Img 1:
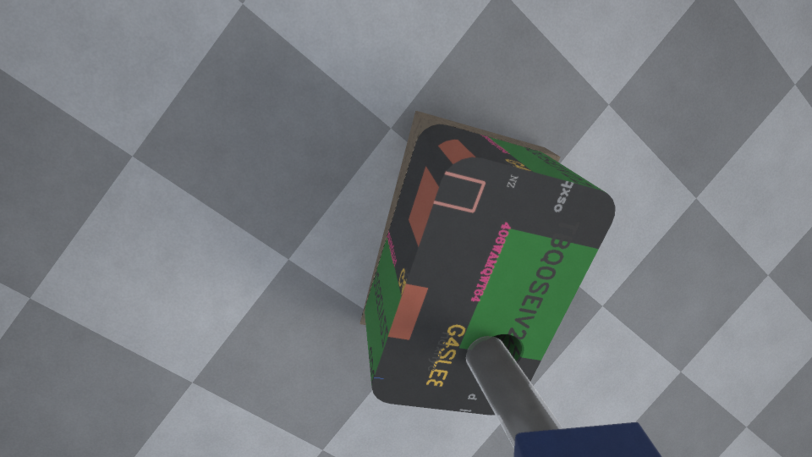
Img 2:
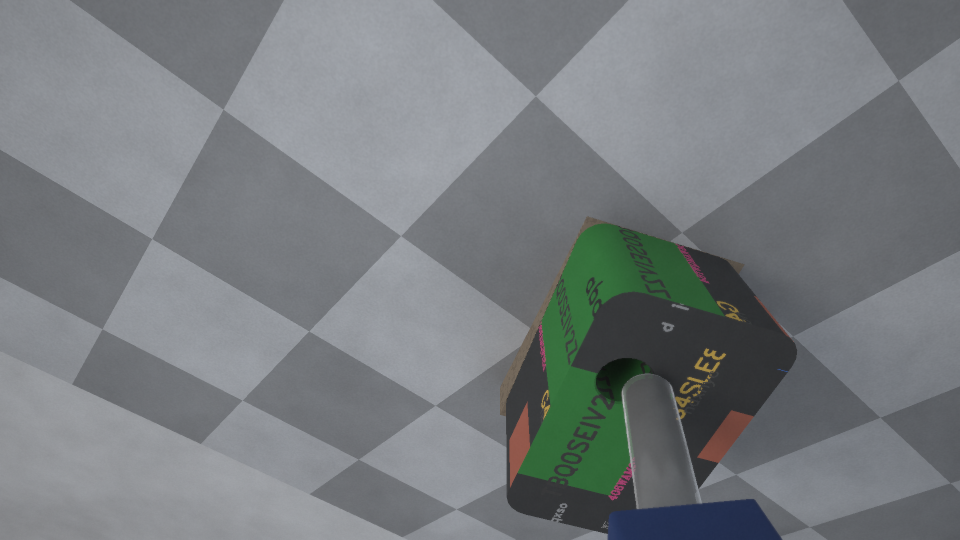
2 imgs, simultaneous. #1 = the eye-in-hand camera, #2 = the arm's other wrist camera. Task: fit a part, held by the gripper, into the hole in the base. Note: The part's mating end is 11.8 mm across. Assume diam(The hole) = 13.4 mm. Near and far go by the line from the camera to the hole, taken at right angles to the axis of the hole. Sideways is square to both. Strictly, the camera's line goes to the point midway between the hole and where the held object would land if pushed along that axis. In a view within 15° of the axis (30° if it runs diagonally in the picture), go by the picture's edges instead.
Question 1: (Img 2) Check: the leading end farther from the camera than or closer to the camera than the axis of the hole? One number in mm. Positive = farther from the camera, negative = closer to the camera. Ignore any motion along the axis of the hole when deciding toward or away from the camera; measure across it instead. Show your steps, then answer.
Img 2: leading end at [646, 390], hole at [624, 381]
Img 1: leading end at [483, 351], hole at [500, 353]
Let g be the gap along the axis, d the offset away from img 2's camera, and s the offset to the right in img 2
s ≈ 4.2 mm
In img 2 it looks 3.3 mm out along the axis: 0.67 g + 0.74 d - 0.02 s = 3.3
In img 1 it looks -2.4 mm out along the axis: 0.71 g - 0.7 d - 0.04 s = -2.4
Solving: g = 0.7 mm, d = 3.9 mm
Final answer: +3.9

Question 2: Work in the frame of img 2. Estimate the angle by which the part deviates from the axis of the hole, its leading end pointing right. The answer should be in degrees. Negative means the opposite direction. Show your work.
Leading end at [646, 390]
30 mm back along its center line: [667, 501]
If it were straight, that would be at [685, 499]
The difference has a component of 17.1 px left
At about 5.45 px/mm, that's 17.1 / 5.45 = 3.1 mm
Its back end leans asin(3.1 / 30) = 6° that way, so its leading end points right
Final answer: +6

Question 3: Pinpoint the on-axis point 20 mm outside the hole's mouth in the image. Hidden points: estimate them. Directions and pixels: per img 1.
[526, 407]

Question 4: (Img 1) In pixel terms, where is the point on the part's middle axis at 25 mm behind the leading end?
[525, 418]

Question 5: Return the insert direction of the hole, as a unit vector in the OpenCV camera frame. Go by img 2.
[0.04, -0.48, 0.88]

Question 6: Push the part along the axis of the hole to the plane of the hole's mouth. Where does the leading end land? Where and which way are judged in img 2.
[645, 388]

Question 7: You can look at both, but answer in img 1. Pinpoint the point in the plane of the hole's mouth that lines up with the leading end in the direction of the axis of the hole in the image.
[483, 349]
